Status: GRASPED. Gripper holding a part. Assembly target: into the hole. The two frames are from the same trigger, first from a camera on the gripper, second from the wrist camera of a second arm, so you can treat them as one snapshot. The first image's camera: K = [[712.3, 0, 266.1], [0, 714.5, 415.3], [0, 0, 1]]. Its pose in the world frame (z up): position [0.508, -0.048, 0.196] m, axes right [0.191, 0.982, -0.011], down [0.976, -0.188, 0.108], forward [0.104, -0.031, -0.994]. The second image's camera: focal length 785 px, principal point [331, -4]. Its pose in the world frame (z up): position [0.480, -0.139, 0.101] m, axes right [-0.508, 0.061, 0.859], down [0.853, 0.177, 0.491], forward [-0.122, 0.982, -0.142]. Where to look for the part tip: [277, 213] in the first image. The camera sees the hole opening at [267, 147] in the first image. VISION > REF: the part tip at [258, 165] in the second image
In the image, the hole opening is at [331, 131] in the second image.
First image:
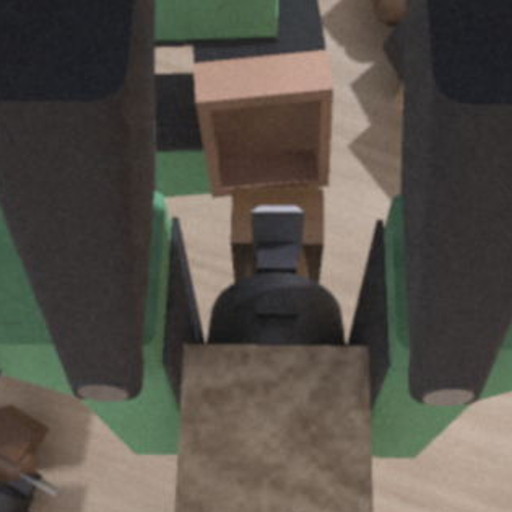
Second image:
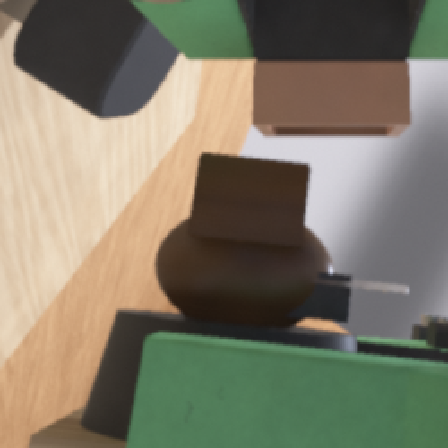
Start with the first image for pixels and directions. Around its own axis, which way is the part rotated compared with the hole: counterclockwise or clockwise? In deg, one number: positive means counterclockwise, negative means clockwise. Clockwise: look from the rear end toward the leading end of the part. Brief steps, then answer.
Across its leading end, its midline runs from [236, 212] to [318, 213]
Matched to the hole, that would run from [236, 213] to [318, 212]
So it's rolled about 2° clockwise
=> -2
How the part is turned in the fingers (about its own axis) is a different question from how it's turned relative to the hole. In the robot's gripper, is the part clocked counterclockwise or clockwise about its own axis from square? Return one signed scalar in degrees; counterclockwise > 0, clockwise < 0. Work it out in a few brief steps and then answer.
Across its leading end, its midline runs from [236, 212] to [318, 213]
Square in the fingers, that would run from [236, 212] to [318, 213]
So it's rolled about 0°
=> 0
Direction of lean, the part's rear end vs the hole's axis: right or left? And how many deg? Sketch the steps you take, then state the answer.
Leading end at [277, 213]
30 mm back along its center line: [275, 409]
If it were straight, that would be at [299, 398]
The difference has a component of 25.4 px left
At about 7.72 px/mm, that's 25.4 / 7.72 = 3.3 mm
Its rear end leans asin(3.3 / 30) = 6° that way, so its leading end points right
=> 6° left
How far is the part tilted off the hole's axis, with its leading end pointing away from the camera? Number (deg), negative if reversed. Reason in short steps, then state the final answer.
If it were straight, the part would be seen about 50° from end-on
It's seen about 56° from end-on
Its rear end leans 56 - 50 = 6° farther from the camera, so its leading end points closer to the camera
=> -6
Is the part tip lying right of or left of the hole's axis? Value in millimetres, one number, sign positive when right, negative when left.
0.3
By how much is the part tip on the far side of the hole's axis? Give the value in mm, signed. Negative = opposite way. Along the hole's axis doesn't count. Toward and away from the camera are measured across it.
8.7
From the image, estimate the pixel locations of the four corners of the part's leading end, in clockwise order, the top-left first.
[234, 187], [321, 187], [316, 236], [238, 235]
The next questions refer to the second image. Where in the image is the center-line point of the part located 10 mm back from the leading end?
[246, 253]
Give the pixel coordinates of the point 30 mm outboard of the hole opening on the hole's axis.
[331, 407]
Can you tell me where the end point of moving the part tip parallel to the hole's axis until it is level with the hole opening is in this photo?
[259, 131]
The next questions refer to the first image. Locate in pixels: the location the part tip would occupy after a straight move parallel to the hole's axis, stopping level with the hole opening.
[275, 192]
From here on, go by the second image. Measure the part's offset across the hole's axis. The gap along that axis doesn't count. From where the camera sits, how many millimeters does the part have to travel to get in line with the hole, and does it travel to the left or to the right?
8.7 mm, to the right
